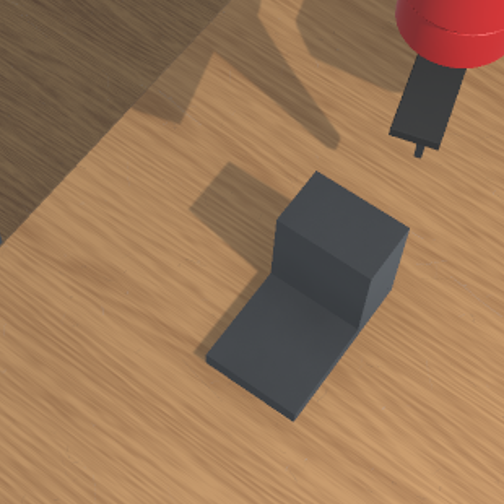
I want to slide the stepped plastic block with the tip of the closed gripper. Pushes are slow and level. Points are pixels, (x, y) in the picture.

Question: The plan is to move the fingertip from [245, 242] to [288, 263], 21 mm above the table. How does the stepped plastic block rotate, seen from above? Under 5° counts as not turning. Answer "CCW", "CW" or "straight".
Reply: straight
